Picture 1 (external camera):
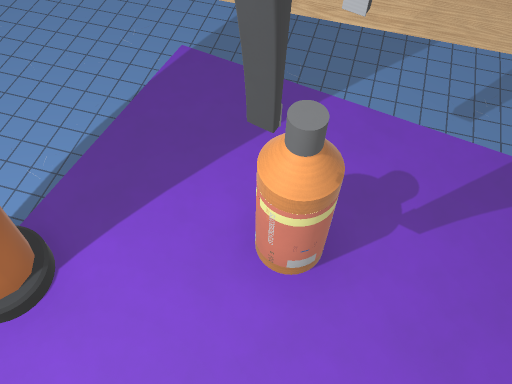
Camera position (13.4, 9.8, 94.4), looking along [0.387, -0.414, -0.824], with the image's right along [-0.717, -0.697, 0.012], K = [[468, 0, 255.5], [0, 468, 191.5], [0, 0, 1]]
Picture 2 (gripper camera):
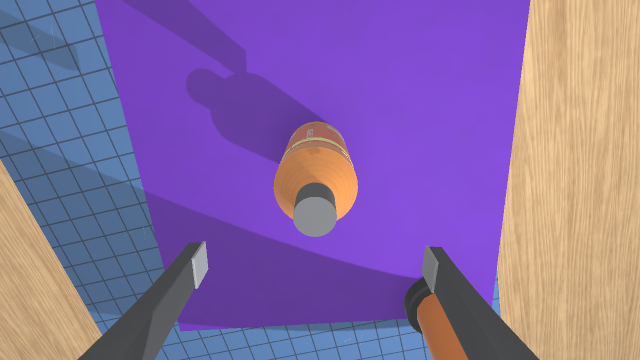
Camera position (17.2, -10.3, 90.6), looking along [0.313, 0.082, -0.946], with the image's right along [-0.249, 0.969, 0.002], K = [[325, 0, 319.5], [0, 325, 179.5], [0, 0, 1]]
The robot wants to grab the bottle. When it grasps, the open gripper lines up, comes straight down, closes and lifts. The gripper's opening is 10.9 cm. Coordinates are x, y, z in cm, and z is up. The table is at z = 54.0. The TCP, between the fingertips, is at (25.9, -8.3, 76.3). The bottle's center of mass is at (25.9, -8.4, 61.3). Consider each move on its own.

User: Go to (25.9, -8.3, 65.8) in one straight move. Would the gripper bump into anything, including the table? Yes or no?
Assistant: No

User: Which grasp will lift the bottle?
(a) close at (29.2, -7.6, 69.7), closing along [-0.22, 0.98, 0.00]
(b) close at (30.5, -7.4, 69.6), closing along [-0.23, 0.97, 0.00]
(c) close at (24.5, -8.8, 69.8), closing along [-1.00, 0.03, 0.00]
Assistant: (c)

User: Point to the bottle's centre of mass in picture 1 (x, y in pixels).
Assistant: (295, 202)

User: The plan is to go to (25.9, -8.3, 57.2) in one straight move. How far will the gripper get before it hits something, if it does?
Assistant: About 16.3 cm

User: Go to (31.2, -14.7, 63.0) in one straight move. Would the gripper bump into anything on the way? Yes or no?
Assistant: Yes
